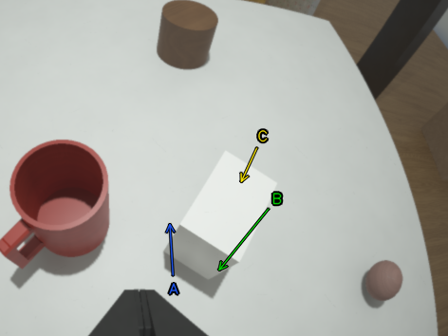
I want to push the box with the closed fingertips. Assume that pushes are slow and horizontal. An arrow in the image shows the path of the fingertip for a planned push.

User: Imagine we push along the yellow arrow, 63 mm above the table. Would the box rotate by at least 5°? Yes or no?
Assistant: No
